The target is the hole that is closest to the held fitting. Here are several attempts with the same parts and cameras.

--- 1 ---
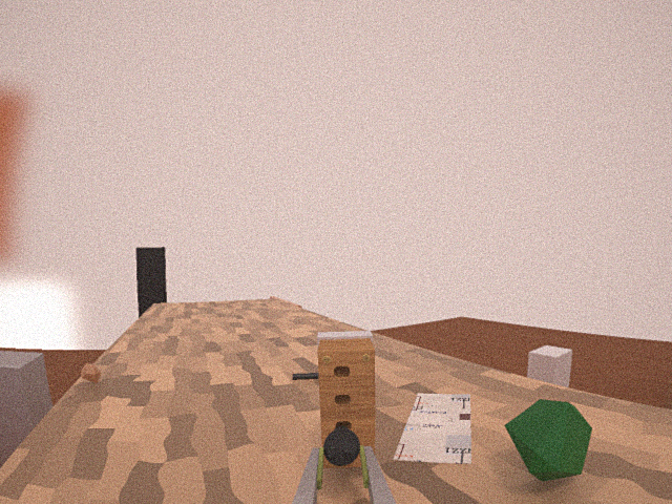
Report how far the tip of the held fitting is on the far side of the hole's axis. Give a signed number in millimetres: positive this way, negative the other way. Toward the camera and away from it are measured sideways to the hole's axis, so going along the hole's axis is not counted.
0
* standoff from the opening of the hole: 1 mm

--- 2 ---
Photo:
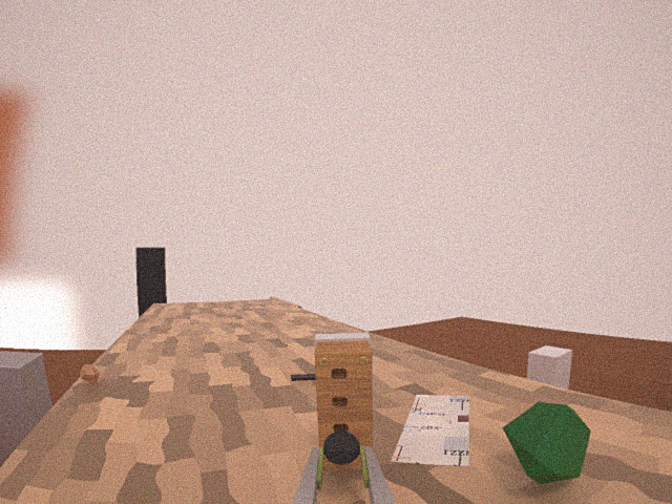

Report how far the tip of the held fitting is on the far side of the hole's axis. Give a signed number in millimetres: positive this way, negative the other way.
+2
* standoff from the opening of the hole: 0 mm

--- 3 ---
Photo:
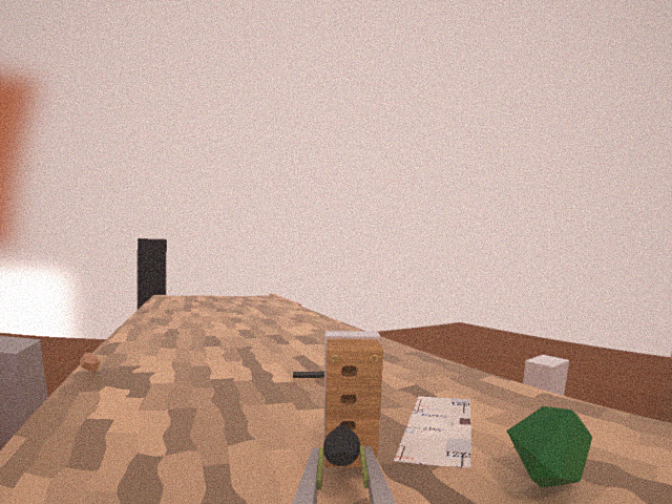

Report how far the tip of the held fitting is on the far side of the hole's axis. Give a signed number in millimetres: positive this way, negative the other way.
0
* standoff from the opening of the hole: 1 mm

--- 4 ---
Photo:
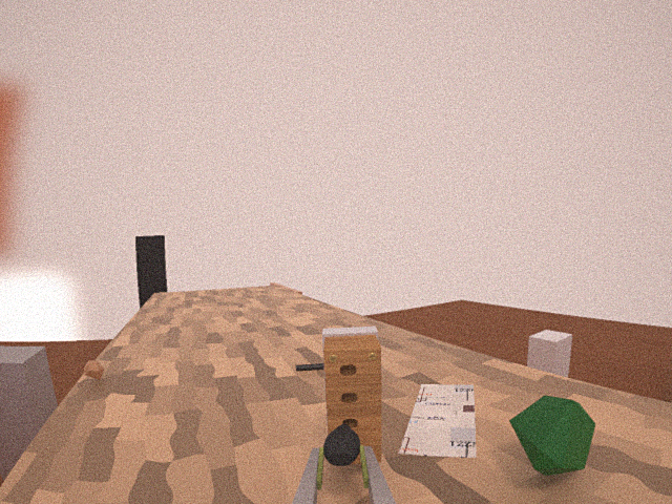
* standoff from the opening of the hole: 2 mm

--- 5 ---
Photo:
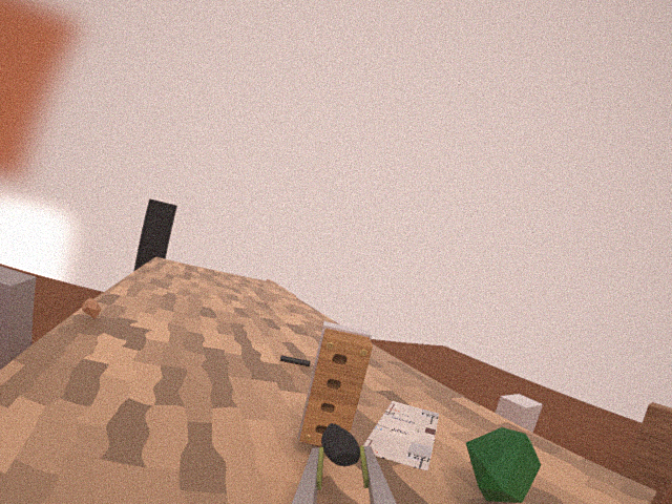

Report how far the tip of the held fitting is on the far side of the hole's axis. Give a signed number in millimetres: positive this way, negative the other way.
-1
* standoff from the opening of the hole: 30 mm

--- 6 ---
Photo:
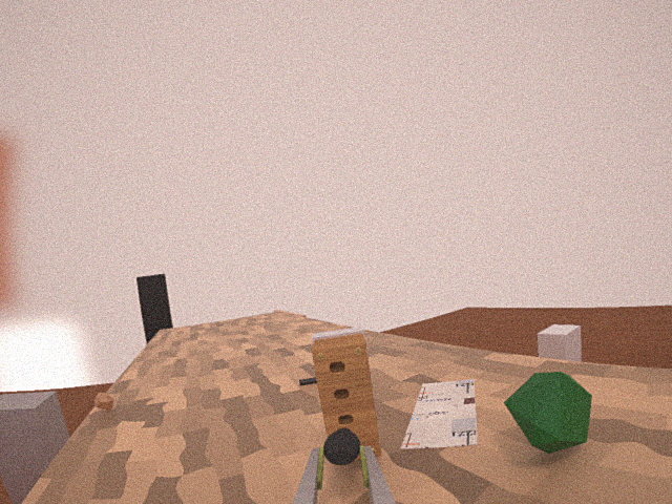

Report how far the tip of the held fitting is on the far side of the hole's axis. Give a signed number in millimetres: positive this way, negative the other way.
+2
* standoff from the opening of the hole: 10 mm

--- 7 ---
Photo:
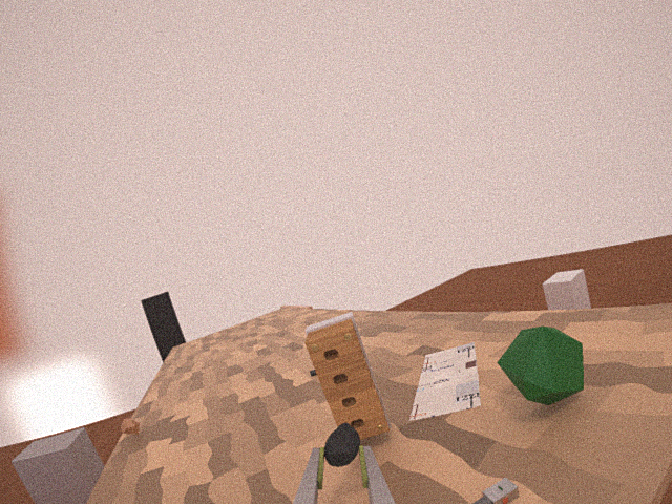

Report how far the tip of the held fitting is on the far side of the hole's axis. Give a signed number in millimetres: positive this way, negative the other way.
+3
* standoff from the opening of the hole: 27 mm

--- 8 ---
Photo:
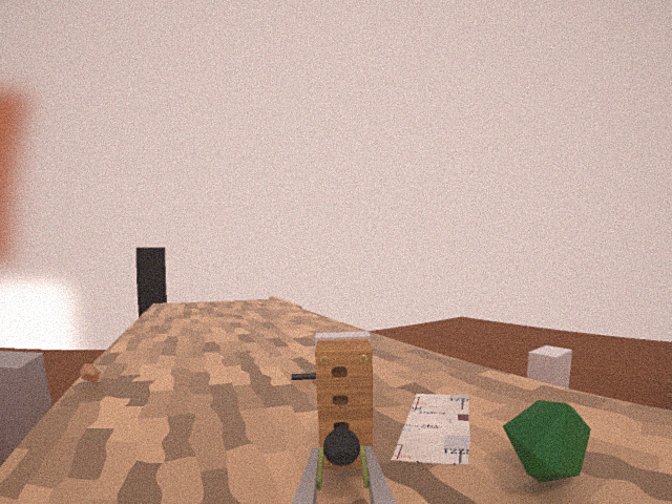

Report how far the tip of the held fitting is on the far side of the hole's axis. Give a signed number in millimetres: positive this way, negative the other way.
0
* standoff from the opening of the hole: 1 mm
